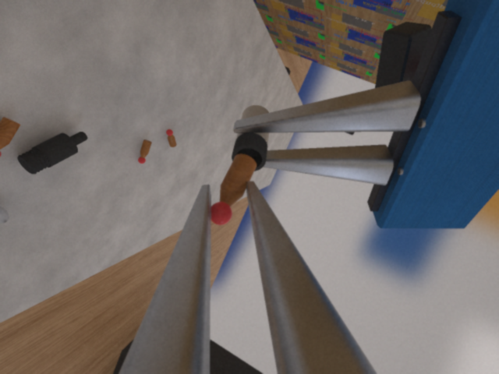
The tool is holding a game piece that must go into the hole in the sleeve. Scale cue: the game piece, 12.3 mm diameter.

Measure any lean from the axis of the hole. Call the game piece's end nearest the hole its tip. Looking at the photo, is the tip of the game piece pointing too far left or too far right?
It's pointing too far right.
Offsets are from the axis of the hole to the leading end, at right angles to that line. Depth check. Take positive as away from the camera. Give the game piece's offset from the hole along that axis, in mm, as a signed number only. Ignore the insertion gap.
-9.4
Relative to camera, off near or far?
Near
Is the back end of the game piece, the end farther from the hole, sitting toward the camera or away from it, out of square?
Away from it
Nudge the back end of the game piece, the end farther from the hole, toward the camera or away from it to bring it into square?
Toward the camera
